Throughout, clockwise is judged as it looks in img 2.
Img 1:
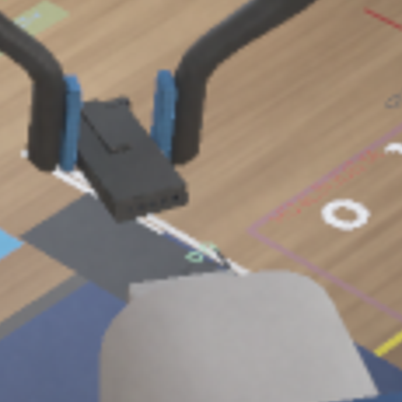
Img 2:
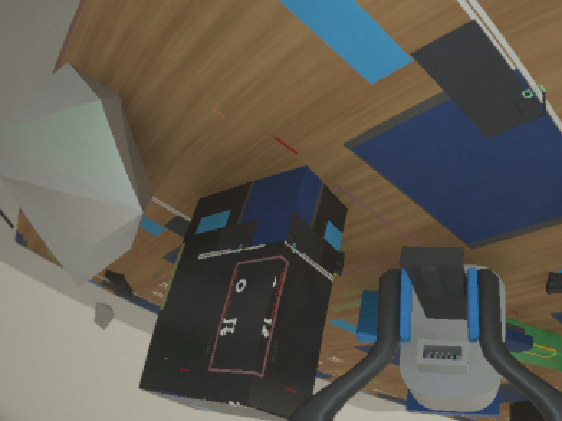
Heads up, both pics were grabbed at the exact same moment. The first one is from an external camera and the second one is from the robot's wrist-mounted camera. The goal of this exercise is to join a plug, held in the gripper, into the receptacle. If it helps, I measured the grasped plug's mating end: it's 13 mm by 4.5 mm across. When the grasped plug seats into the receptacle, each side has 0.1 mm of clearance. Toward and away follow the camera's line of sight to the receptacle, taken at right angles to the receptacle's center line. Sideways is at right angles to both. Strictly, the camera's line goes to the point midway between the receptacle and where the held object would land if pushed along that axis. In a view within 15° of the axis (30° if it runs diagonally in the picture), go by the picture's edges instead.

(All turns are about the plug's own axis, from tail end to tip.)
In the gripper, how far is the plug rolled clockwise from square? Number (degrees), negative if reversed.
8
